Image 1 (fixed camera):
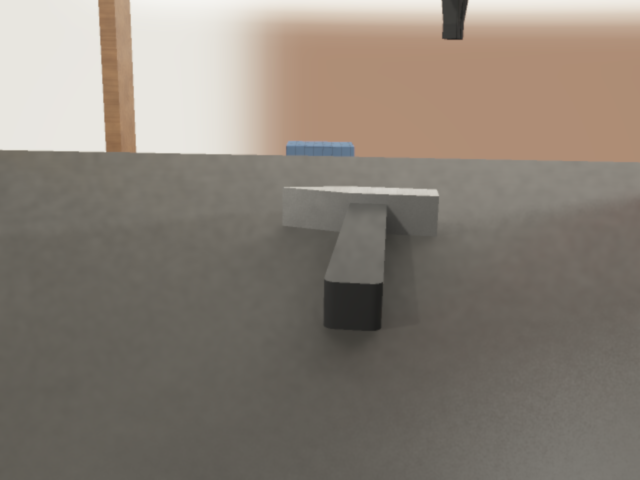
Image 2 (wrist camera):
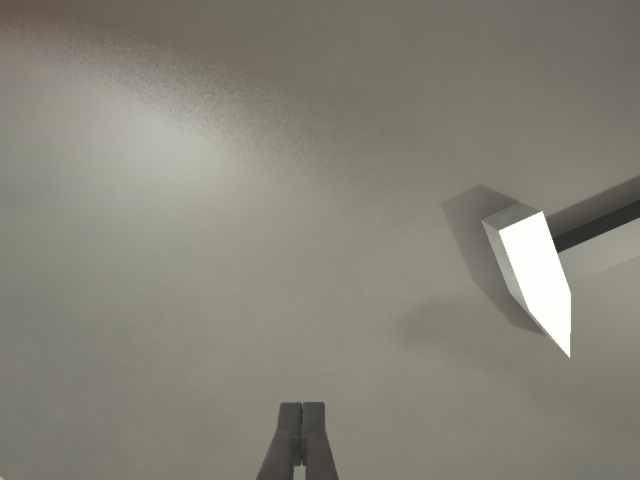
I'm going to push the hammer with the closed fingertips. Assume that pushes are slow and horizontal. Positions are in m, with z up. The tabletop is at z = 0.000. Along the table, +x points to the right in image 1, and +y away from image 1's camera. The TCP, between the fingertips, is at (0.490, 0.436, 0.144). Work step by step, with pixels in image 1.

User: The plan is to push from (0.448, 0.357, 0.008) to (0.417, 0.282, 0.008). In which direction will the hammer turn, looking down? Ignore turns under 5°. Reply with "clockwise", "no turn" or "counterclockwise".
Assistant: Center of mass: (372, 213)
Path: (408, 206) to (378, 224)
Looking along the push, its line passes 0.006 m left of the center of mass.
Pushing on the left turns it clockwise.
Answer: clockwise
